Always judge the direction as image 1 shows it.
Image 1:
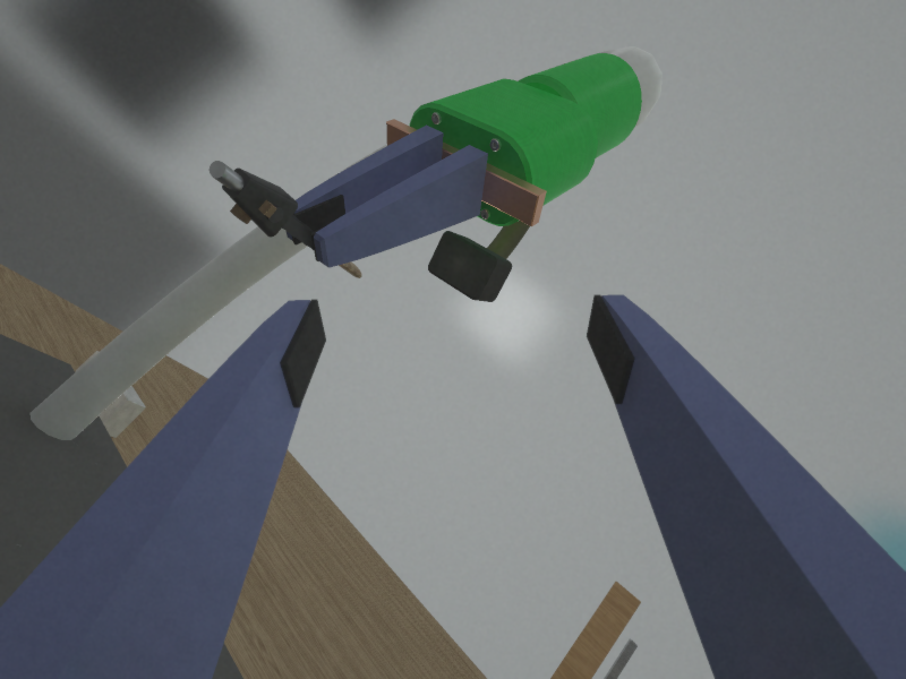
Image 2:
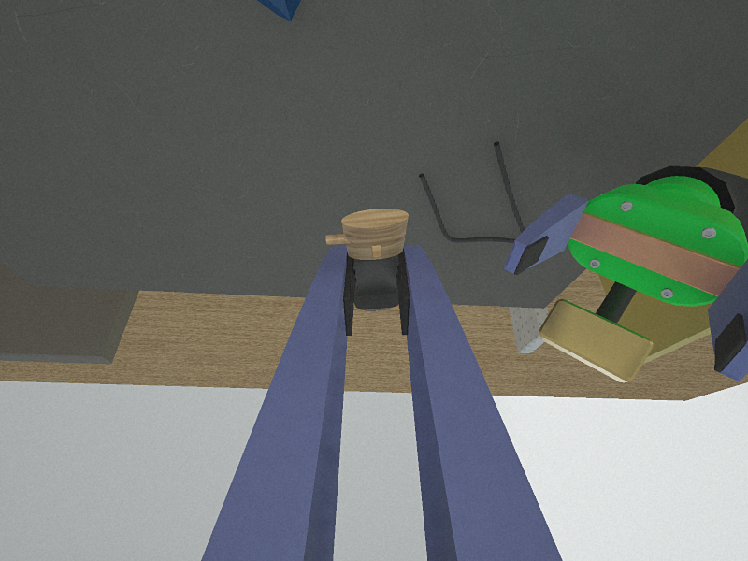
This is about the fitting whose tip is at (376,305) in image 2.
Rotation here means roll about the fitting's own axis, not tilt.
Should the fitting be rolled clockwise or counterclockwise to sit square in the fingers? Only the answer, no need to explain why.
Counterclockwise
